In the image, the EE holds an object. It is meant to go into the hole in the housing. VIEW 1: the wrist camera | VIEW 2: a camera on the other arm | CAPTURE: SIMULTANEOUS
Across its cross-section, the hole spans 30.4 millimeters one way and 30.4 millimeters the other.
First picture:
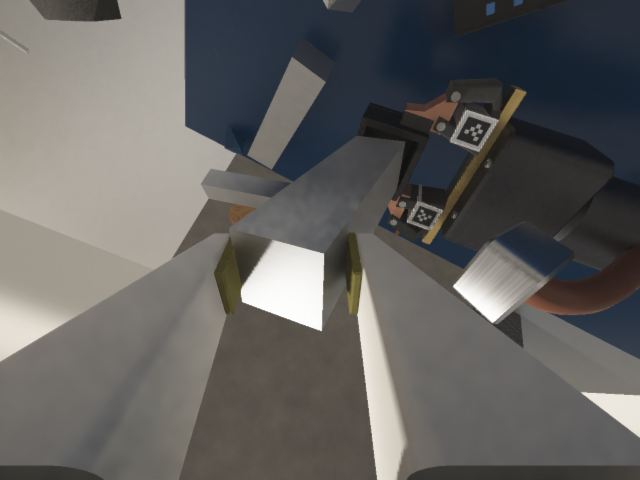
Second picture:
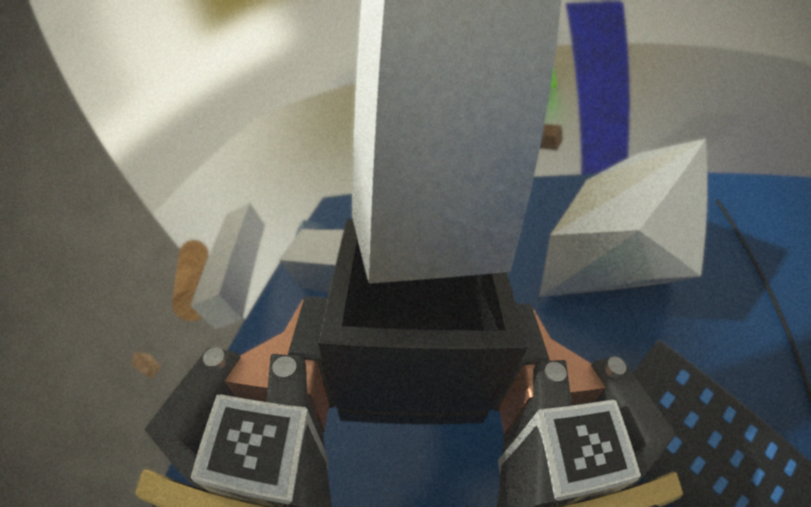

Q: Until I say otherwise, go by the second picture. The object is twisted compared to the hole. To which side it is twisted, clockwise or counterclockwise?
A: Counterclockwise
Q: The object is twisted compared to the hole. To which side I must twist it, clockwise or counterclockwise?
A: Clockwise
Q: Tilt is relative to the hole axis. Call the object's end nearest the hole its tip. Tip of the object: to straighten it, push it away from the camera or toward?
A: Away
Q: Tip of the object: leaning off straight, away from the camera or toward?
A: Toward
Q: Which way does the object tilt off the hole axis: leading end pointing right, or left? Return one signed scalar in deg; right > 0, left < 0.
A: -1
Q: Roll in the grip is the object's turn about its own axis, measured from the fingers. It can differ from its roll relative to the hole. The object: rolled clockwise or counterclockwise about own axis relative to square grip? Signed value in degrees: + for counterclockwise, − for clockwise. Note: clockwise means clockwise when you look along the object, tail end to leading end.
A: -1
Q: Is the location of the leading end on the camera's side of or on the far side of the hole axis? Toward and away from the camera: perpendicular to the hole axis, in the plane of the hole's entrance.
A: far side
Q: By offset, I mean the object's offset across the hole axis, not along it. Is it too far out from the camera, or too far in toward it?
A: Too far out from the camera, 2.7 mm.
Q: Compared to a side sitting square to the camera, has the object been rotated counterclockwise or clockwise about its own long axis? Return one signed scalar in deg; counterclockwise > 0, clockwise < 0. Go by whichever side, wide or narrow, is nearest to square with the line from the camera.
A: 20
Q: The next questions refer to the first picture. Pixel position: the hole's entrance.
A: x=382, y=159
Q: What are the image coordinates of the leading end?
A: x=377, y=162
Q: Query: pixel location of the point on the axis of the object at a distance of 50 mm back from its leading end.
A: x=349, y=196
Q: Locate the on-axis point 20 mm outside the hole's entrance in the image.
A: x=379, y=173
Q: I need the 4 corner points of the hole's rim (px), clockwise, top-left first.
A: x=366, y=125, x=419, y=142, x=397, y=190, x=350, y=174
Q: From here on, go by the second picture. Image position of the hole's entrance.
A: x=422, y=272
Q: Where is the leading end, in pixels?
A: x=423, y=240
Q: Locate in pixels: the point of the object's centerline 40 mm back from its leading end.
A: x=445, y=36
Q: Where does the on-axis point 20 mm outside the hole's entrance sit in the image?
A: x=431, y=189
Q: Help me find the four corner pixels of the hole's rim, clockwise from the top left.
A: x=359, y=227, x=481, y=232, x=505, y=330, x=341, y=326
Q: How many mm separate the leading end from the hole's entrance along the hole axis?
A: 6.3 mm
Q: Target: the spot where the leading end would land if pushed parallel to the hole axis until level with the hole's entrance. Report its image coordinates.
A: x=421, y=263
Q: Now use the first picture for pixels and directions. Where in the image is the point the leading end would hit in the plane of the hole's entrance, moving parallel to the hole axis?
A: x=378, y=158
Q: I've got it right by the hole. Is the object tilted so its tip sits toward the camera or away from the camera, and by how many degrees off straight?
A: Tip away from the camera, 3°
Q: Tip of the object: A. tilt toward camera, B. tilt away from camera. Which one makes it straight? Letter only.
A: A
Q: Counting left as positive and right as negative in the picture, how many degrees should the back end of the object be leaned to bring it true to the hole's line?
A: -9°
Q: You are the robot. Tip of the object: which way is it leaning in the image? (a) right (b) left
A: a
